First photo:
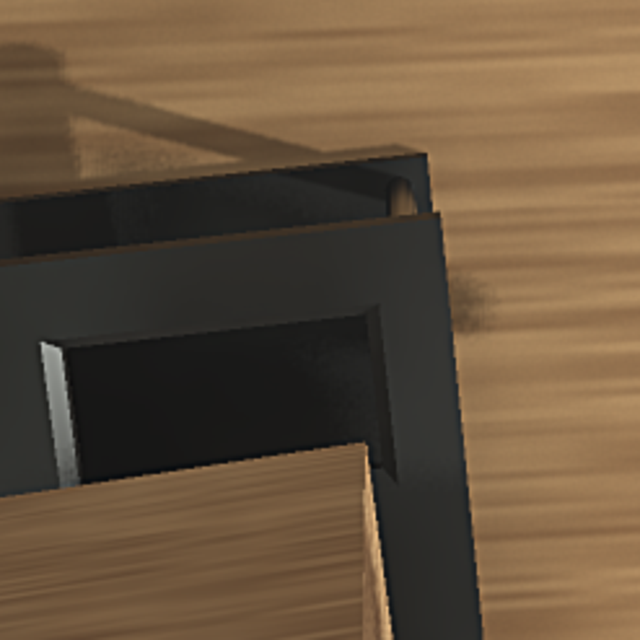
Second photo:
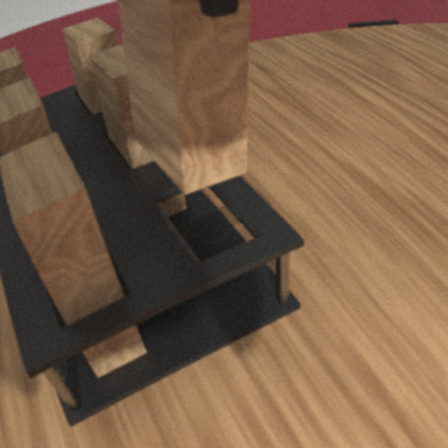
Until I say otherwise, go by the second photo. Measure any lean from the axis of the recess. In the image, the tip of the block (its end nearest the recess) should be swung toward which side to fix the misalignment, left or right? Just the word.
right

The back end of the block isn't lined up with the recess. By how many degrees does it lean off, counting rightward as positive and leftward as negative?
+2.9°

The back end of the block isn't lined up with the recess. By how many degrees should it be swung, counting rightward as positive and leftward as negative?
-2.9°

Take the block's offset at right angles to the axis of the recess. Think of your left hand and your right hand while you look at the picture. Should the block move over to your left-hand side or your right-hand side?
It should move over to the right-hand side.

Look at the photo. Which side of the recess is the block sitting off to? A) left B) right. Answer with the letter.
A

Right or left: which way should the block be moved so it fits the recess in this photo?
right

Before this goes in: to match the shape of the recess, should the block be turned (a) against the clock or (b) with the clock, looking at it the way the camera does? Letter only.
b

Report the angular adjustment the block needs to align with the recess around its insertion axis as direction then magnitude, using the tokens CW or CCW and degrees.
CW 1.7

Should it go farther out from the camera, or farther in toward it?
Farther out from the camera, 1.6 mm.
